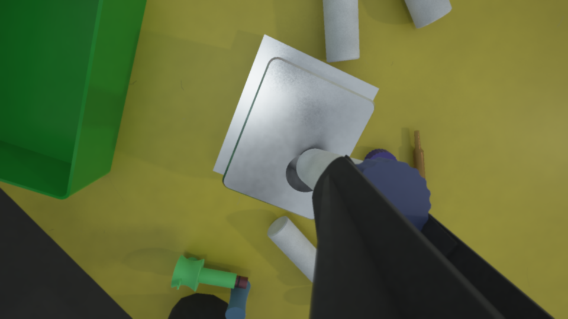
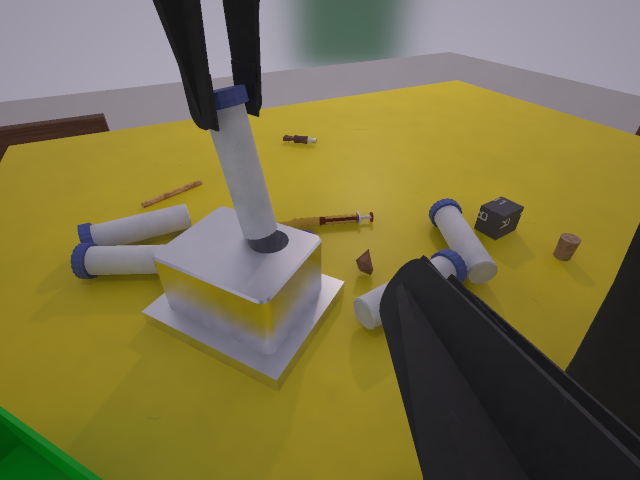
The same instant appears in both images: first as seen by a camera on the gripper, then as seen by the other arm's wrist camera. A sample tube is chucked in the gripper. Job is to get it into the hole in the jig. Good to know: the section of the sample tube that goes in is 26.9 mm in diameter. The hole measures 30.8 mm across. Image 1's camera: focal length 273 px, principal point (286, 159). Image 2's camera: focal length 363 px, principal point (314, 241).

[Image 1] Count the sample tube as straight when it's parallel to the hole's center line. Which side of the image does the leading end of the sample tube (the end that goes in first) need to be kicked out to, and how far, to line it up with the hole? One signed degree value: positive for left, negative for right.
-10.9°

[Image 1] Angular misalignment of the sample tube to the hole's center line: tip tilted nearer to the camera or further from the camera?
Further

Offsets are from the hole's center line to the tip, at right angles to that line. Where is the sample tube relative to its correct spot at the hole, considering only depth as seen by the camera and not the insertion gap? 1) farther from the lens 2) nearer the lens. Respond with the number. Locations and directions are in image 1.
2

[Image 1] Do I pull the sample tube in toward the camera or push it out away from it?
Push it out away from the camera, 4.9 mm.
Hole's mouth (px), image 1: (306, 173)
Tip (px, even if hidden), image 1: (314, 166)
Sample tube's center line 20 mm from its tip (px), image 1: (322, 171)
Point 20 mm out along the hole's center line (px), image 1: (308, 184)
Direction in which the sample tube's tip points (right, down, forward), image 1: [-0.16, -0.11, 0.98]
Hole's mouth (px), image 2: (268, 240)
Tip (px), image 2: (260, 231)
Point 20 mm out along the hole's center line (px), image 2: (266, 219)
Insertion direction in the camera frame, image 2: [0.01, 0.80, 0.60]
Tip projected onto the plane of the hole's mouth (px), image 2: (261, 236)
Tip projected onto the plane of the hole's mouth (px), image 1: (313, 164)

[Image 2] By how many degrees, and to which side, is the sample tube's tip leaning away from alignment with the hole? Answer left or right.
8.9 degrees, right

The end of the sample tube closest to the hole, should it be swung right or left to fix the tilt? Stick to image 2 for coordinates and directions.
It should be swung left.
